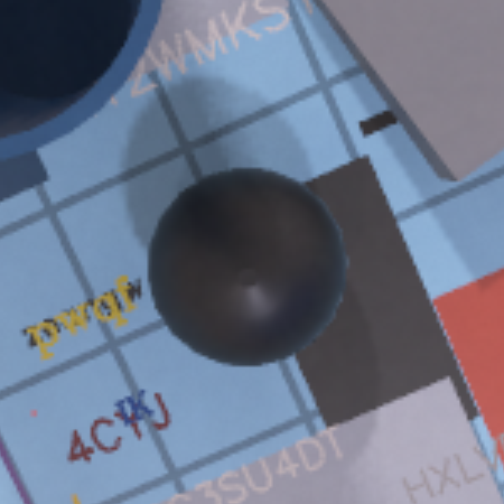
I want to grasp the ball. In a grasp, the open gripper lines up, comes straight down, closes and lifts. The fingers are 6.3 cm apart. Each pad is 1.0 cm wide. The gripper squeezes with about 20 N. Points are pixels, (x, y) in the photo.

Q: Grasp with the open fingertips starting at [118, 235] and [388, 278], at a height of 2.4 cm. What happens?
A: It's held firmly, and lifts cleanly.
